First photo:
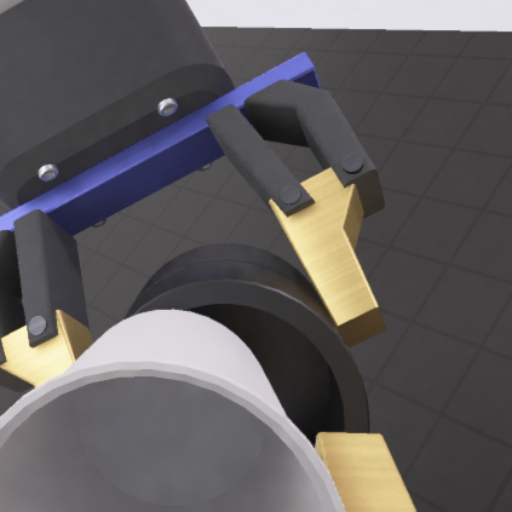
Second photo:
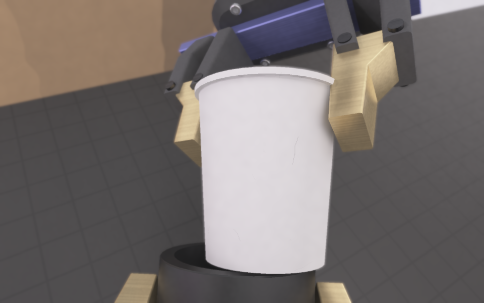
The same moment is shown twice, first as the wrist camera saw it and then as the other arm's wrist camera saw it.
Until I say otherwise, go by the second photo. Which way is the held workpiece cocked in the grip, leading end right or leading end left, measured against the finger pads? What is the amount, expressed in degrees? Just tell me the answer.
left, 4°
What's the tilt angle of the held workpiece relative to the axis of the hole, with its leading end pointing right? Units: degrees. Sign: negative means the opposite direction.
1
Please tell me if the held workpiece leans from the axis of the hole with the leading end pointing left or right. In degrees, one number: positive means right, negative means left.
1
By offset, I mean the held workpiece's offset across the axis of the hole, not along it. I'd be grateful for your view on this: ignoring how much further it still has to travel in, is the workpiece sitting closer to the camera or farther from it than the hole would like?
closer
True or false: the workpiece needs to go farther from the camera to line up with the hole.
True
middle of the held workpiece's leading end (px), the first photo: (170, 409)
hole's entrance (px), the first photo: (226, 417)
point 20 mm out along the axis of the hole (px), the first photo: (225, 458)
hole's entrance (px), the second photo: (237, 255)
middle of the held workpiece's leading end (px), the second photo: (264, 258)
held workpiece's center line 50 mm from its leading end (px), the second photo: (266, 115)
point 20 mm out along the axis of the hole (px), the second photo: (240, 199)
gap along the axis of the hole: 0.7 mm
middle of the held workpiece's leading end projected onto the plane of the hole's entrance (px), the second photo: (264, 260)
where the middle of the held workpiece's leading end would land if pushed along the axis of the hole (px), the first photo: (170, 408)
